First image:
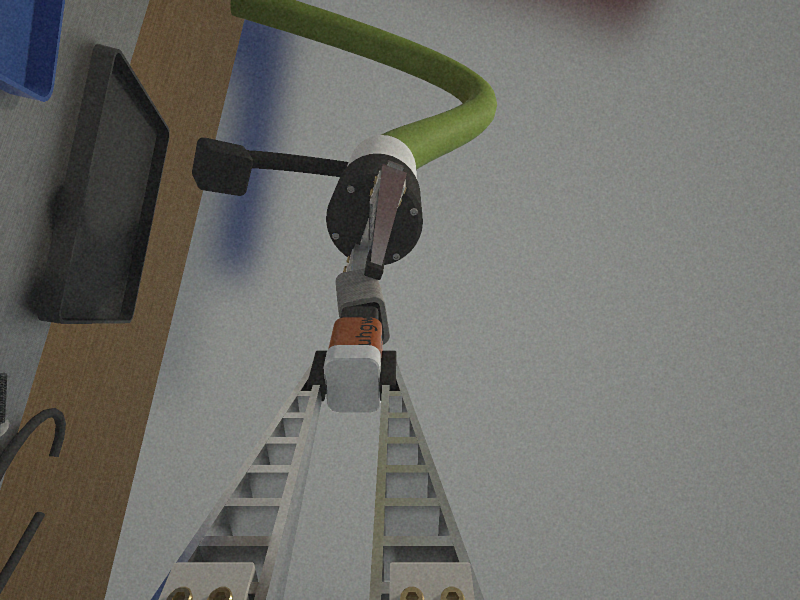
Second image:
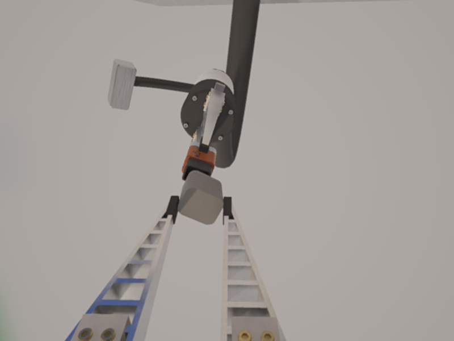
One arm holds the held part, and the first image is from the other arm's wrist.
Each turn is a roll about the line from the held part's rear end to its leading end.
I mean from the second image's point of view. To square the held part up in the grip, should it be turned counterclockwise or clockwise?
counterclockwise

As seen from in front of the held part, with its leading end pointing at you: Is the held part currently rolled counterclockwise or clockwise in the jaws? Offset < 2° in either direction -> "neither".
counterclockwise

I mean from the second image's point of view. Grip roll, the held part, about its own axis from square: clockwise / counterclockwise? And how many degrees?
27° clockwise

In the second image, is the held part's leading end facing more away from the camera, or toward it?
away
